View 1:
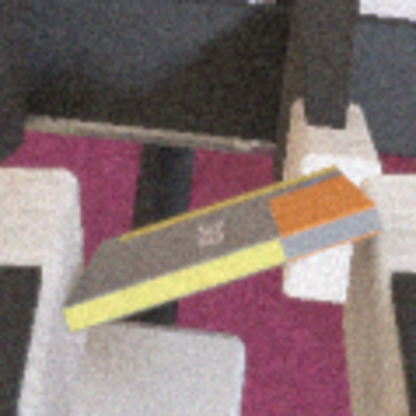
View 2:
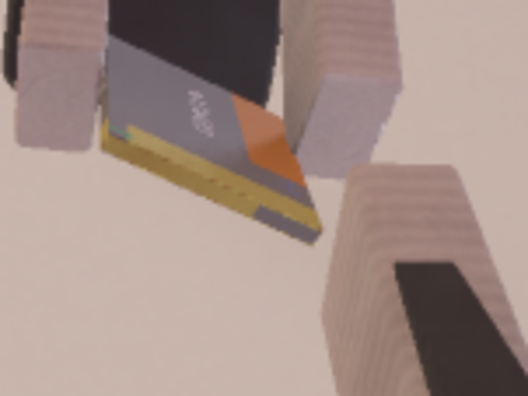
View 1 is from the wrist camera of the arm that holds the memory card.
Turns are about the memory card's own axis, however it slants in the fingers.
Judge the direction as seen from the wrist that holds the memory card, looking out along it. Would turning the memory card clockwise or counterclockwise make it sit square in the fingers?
clockwise

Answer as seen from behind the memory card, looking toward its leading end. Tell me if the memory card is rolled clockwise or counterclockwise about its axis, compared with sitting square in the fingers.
counterclockwise

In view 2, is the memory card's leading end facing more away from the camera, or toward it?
toward
